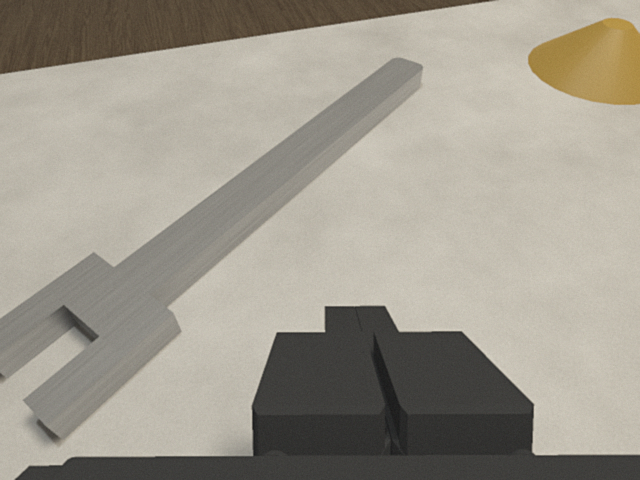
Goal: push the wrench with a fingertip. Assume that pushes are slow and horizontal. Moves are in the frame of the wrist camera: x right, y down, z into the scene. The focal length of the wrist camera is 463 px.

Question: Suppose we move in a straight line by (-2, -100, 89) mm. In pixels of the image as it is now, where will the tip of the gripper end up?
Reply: (338, 114)

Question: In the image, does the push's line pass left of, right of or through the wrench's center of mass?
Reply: Right of it

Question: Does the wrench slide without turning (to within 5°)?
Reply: No
